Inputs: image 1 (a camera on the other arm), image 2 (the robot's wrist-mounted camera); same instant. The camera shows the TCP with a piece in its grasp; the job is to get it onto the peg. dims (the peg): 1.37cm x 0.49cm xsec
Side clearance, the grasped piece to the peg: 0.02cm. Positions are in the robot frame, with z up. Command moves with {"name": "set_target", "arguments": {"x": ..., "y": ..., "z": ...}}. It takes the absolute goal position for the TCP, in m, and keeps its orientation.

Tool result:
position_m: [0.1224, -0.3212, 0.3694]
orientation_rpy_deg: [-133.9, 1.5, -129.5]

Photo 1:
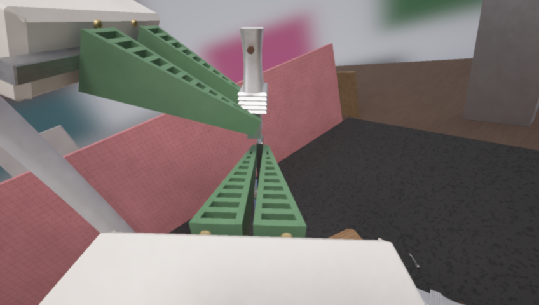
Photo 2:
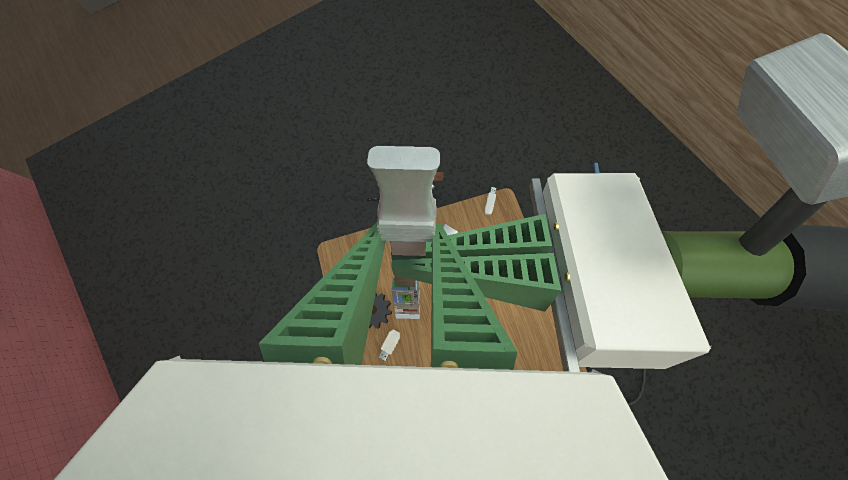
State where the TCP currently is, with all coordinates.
[0.1224, -0.3212, 0.3694]
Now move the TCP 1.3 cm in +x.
{"name": "set_target", "arguments": {"x": 0.1354, "y": -0.3212, "z": 0.3694}}
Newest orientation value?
[-133.9, 1.5, -129.5]
